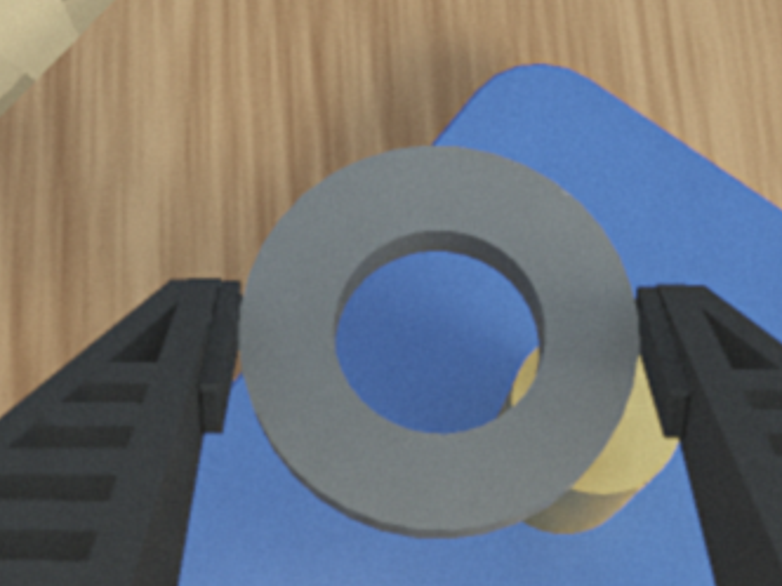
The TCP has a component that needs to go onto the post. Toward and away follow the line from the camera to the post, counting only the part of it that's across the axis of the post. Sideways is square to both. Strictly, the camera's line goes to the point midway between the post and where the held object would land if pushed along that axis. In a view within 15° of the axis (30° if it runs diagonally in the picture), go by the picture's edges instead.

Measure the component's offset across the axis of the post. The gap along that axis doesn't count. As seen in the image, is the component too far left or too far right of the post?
Too far left
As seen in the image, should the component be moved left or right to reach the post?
Right
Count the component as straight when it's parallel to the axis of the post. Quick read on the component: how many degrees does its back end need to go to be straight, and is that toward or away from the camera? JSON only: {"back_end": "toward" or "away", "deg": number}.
{"back_end": "away", "deg": 3}
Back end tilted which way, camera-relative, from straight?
Toward the camera.
